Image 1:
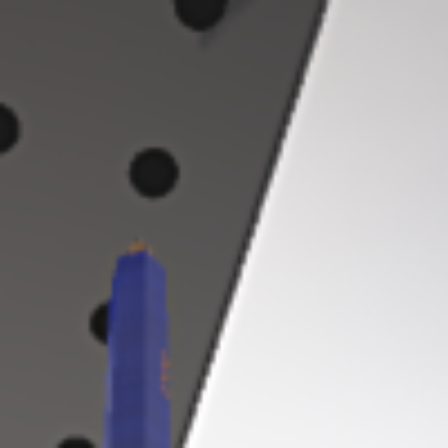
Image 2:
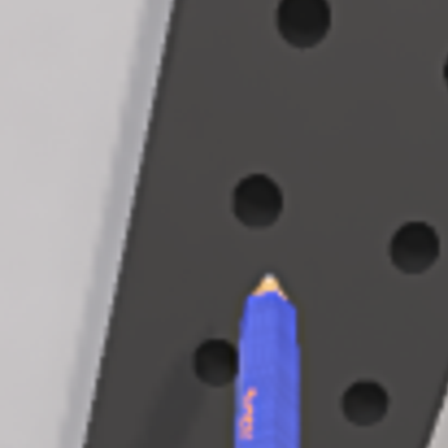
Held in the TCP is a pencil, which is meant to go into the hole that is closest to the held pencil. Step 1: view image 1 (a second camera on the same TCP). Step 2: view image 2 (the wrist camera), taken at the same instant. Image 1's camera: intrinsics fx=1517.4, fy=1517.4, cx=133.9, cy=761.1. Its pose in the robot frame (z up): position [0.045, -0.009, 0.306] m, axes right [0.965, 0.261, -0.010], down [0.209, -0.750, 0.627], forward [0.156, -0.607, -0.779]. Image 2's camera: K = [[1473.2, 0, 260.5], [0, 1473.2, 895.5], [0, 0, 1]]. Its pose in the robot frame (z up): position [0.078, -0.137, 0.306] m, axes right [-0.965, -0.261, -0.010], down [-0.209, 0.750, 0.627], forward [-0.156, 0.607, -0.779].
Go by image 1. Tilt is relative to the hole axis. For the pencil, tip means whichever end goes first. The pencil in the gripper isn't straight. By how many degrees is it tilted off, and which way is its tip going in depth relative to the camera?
2.6°, tip away from the camera
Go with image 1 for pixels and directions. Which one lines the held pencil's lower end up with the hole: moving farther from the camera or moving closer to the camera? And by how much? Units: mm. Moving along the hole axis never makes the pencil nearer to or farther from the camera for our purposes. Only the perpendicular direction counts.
Farther, 1.5 mm
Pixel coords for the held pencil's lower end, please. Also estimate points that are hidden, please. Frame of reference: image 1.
(139, 240)
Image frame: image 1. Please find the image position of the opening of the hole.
(153, 173)
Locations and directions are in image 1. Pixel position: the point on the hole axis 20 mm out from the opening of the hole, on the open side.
(153, 219)
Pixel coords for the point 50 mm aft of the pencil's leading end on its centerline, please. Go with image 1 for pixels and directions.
(136, 386)
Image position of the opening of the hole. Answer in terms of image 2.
(257, 201)
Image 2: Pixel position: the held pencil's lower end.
(269, 277)
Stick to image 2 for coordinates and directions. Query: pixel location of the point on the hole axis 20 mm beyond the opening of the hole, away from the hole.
(255, 239)
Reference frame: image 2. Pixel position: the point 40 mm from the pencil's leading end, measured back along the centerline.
(266, 401)
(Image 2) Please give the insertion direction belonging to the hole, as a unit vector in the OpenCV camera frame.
[0.01, -0.63, 0.78]
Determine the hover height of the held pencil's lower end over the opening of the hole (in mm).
32.5 mm
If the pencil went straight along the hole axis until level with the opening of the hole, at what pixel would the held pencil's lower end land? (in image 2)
(270, 212)
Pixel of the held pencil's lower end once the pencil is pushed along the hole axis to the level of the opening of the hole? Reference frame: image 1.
(140, 163)
